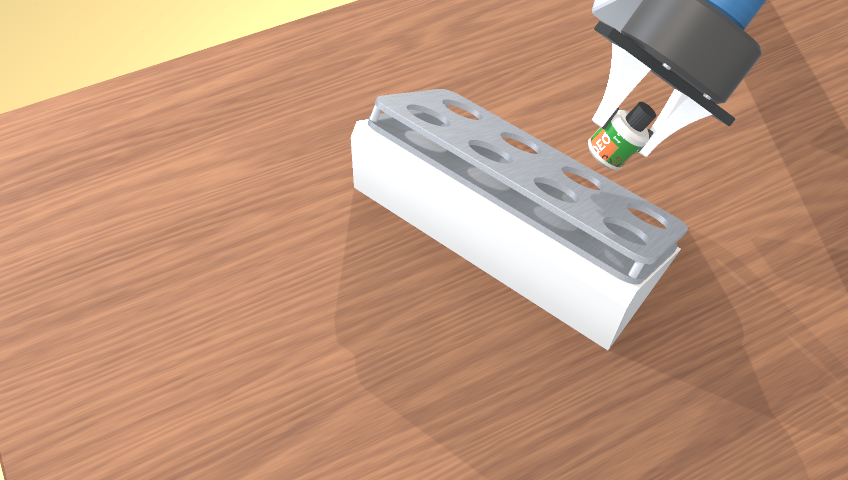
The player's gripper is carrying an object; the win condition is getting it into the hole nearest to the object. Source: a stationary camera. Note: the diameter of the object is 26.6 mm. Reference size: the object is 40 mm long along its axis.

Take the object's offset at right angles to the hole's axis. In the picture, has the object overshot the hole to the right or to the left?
It has overshot to the right.

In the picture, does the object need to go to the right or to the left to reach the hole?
It needs to go to the left.

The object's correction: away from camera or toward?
Away from the camera.

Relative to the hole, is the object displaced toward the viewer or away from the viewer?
Toward the viewer

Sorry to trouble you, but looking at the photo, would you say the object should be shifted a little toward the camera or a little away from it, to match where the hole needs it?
away

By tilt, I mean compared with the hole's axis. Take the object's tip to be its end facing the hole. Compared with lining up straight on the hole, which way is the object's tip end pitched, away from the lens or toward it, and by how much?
Away from the lens, 11°

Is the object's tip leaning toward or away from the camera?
It's leaning away from the camera.

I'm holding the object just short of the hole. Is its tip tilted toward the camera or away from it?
Away from the camera.

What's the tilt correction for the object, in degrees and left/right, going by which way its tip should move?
15° right

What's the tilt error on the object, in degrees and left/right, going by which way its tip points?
15° left
